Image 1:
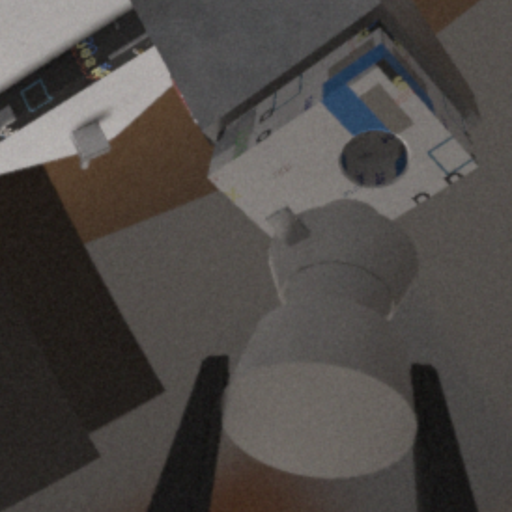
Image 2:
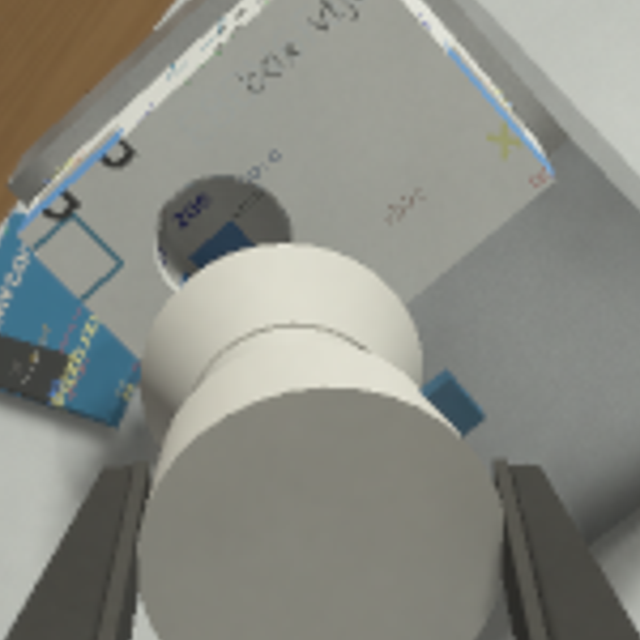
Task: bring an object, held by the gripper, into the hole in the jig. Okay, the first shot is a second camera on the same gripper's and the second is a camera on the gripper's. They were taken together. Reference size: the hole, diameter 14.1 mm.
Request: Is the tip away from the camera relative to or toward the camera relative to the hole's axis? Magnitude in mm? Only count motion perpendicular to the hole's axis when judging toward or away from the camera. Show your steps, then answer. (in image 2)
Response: Image 2: tip at (273, 340), hole at (223, 244)
Image 1: tip at (348, 226), hole at (374, 159)
Let g be the gap along the axis, d the offset away from image 2's camera, and s the offset to the right in image 2
s ≈ 5.9 mm
In image 2 it looks 8.2 mm out along the axis: 0.31 g + 0.95 d - 0.05 s = 8.2
In image 1 it looks 11.9 mm out along the axis: 0.57 g - 0.8 d - 0.21 s = 11.9
Solving: g = 24.4 mm, d = 1.0 mm
So: away, 1.0 mm
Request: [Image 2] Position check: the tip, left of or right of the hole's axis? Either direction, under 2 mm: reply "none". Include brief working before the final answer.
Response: Tip at (273, 340), hole at (223, 244)
Gap along the axis ≈ 24.5 mm
Pushed straight in, it lands at (278, 259)
Its miss has a component of 55.6 px right
Scale that way ≈ 9.37 px/mm
Offset = 55.6 / 9.37 = 5.9 mm
So: right
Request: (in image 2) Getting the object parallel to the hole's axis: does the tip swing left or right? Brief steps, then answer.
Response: Tip at (273, 340)
30 mm back along its center line: (303, 472)
If it were straight, that would be at (265, 472)
The difference has a component of 37.7 px right
At about 12.39 px/mm, that's 37.7 / 12.39 = 3.0 mm
Its back end leans asin(3.0 / 30) = 6° that way, so its tip points left
So: right
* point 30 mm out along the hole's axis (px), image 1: (381, 254)
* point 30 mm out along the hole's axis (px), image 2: (208, 344)
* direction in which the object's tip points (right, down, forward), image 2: [-0.09, -0.44, 0.89]
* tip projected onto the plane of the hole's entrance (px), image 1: (347, 151)
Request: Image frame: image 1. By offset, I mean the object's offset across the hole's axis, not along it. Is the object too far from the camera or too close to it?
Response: Too close to the camera, by 2.3 mm.
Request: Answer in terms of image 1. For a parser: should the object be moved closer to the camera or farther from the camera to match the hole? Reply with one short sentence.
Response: It should be moved farther from the camera.
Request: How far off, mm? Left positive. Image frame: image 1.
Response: 5.6 mm
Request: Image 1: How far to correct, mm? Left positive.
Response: -5.6 mm
